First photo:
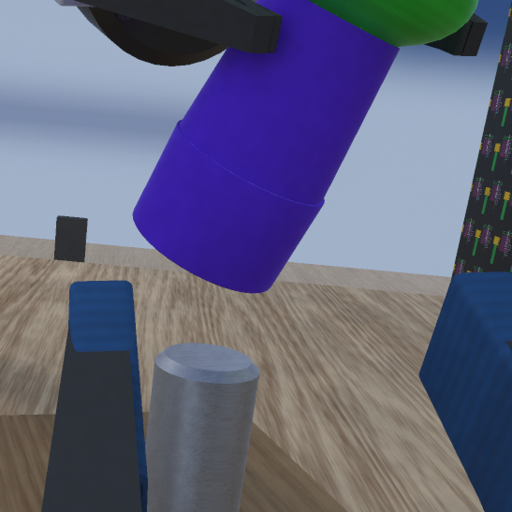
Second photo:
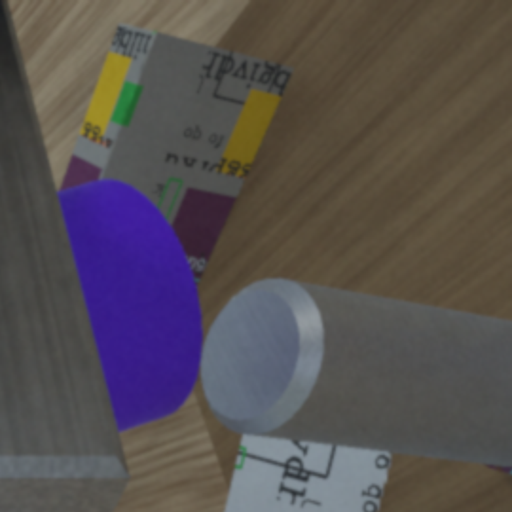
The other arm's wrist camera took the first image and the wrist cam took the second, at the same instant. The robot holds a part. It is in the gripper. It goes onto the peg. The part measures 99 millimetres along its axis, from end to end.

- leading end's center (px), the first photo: (202, 247)
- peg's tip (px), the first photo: (207, 356)
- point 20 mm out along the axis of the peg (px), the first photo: (219, 266)
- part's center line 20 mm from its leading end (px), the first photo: (249, 164)
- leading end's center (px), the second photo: (124, 301)
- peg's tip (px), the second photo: (247, 355)
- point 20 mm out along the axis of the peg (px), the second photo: (130, 337)
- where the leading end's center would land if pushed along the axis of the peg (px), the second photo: (261, 324)
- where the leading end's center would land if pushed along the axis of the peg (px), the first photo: (190, 350)
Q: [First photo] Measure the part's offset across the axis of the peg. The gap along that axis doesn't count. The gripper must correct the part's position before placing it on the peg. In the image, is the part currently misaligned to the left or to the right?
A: To the left
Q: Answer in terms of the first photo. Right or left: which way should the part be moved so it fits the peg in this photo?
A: right
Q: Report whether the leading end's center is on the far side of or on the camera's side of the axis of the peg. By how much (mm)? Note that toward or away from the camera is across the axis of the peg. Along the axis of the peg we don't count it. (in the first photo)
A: 2.7 mm to the far side
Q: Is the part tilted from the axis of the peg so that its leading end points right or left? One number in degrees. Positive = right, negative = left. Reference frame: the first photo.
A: -22
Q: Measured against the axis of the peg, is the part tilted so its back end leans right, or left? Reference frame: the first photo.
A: right
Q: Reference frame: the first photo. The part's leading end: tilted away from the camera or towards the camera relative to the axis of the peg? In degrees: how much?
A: 11° away
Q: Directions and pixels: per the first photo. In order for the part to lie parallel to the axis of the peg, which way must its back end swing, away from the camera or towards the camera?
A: away
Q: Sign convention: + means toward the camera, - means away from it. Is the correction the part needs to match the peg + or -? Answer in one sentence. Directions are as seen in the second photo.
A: The correction is -.
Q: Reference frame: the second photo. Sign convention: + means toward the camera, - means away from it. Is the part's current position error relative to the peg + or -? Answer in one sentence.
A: The error is +.
